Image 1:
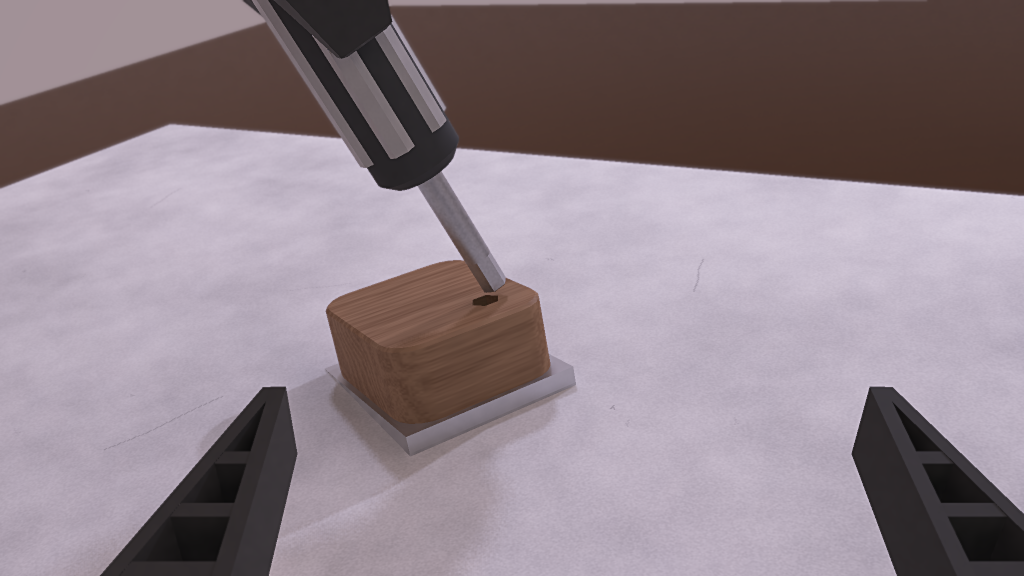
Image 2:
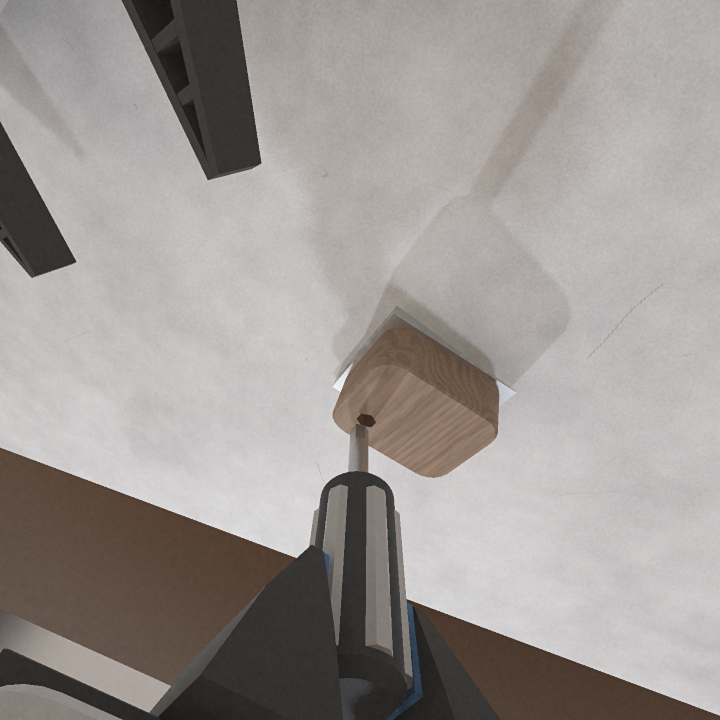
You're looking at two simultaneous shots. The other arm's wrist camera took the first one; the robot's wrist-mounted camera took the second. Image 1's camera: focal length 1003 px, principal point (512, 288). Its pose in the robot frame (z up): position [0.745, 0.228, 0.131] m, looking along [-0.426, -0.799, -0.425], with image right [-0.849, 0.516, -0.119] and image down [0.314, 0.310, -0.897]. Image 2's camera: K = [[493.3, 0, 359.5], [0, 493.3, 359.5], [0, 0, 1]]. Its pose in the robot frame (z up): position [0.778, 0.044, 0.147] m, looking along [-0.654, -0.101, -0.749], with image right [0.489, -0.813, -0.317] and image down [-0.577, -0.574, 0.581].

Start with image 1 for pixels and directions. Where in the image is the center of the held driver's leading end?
(495, 285)
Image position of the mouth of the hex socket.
(485, 300)
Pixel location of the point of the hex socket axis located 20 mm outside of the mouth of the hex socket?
(471, 230)
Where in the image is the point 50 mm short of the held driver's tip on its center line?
(400, 131)
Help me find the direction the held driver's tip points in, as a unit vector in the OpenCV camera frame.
[0.47, 0.77, 0.43]
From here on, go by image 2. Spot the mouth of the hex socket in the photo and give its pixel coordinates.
(366, 420)
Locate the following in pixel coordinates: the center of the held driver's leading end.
(359, 430)
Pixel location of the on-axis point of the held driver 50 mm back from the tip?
(356, 520)
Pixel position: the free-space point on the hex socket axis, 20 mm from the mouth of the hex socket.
(353, 459)
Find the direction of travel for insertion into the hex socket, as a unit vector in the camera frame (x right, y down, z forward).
[0.24, -0.63, 0.74]
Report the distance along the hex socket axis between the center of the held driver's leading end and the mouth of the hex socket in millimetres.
2.9 mm
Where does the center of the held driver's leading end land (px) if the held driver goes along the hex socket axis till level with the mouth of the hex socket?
(361, 425)
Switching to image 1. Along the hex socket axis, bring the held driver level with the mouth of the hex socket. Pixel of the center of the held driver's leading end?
(497, 295)
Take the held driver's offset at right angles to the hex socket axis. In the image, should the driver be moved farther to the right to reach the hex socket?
No
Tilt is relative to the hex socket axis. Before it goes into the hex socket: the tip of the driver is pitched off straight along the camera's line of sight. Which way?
Away from the lens
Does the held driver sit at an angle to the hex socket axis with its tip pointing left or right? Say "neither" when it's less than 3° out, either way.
right
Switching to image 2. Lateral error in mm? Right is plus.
-1.3 mm
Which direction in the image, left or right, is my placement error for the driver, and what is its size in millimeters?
Left, 1.3 mm
